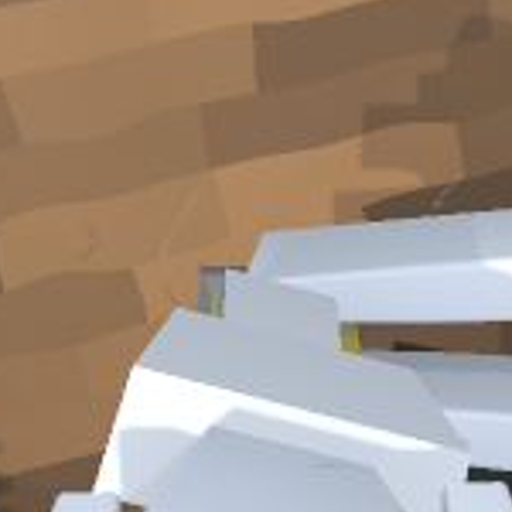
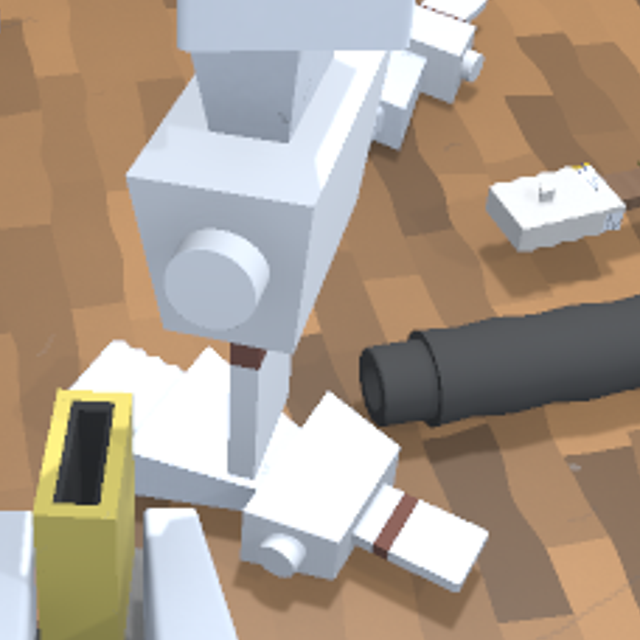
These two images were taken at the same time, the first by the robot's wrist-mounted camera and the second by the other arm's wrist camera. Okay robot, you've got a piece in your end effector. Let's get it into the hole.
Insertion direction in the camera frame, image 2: [0.02, 0.84, 0.54]
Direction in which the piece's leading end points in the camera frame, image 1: [-0.03, -0.40, 0.92]
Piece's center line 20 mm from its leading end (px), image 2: (268, 226)
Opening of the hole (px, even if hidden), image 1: (284, 412)
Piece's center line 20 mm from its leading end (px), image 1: (280, 401)
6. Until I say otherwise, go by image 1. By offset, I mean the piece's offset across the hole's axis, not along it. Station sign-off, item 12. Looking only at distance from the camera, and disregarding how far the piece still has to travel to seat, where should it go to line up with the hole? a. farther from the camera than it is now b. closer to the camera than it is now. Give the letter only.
a
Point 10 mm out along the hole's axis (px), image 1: (286, 468)
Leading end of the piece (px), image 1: (277, 292)
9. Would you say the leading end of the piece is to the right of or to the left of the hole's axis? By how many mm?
0.3 mm left
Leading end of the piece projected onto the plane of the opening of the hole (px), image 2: (258, 447)
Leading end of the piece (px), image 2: (258, 435)
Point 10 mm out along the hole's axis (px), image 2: (81, 352)
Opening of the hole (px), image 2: (85, 450)
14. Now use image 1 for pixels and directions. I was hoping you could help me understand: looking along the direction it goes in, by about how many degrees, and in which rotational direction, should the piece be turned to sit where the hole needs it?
14.2° counterclockwise
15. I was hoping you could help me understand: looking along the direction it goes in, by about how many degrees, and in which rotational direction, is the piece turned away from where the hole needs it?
14.2° clockwise
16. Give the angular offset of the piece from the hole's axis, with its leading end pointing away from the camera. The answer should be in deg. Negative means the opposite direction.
0.0
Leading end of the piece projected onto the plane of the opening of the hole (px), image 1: (277, 285)
